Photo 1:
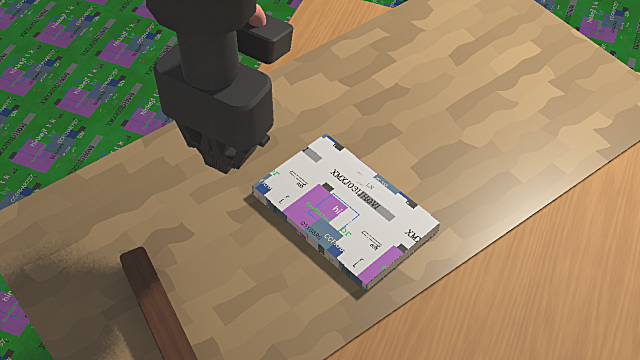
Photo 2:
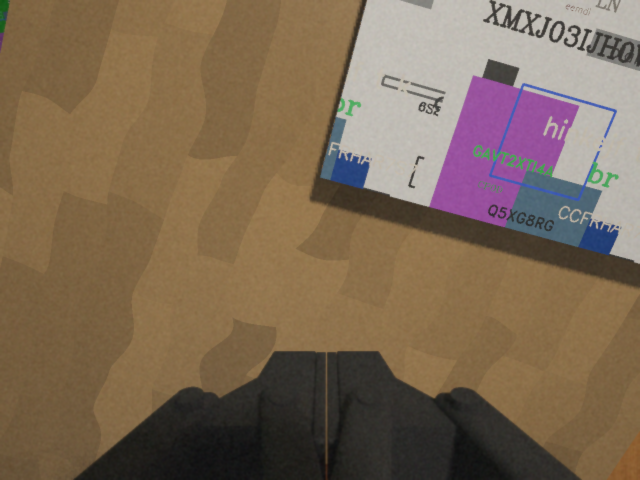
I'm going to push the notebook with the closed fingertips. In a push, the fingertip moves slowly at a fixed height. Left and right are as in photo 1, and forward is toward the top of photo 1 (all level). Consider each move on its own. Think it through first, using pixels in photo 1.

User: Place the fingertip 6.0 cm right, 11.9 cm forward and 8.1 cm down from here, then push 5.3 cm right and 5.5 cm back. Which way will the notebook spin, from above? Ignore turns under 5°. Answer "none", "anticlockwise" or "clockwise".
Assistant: Center of mass: [344, 207]
Path: [298, 122] to [351, 164]
Looking along the push, its line passes 4.1 cm left of the center of mass.
Pushing on the left turns it clockwise.
Answer: clockwise

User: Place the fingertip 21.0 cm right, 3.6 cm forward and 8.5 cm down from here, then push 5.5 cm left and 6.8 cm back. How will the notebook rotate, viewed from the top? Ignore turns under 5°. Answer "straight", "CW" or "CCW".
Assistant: Center of mass: [344, 207]
Path: [454, 190] to [400, 249]
Looking along the push, its line passes 6.7 cm left of the center of mass.
Pushing on the left turns it clockwise.
Answer: CW

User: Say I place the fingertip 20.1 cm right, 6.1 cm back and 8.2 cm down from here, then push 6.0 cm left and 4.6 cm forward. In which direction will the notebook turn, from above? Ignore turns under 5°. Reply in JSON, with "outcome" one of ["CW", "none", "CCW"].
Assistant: Center of mass: [344, 207]
Path: [455, 275] to [385, 232]
The line of the push goes through the center of mass.
That leaves almost no lever to turn it.
Answer: {"outcome": "none"}
